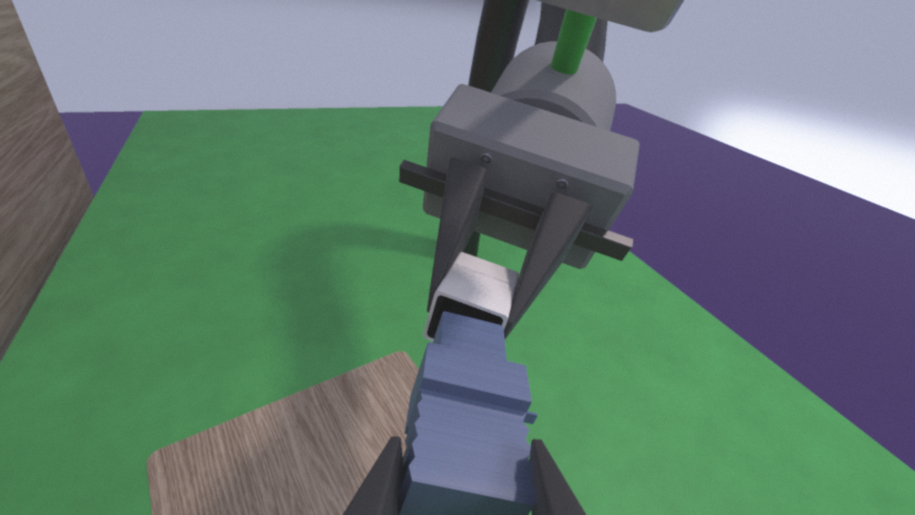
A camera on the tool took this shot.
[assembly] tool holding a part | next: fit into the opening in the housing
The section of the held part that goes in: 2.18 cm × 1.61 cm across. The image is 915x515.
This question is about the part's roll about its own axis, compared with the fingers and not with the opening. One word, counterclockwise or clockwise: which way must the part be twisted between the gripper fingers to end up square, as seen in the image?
counterclockwise

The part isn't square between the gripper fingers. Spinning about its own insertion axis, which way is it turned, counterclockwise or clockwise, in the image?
clockwise

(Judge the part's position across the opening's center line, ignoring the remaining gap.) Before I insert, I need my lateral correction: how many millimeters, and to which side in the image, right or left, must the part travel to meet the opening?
2.0 mm, left

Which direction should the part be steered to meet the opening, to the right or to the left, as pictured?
It should be steered to the left.

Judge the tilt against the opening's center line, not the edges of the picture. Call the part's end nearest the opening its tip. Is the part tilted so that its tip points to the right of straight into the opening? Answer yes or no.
no

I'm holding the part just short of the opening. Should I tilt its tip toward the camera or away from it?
Away from the camera.

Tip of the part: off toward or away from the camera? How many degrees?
Toward, 2°

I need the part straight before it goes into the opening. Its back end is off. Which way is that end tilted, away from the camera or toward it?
Away from the camera.
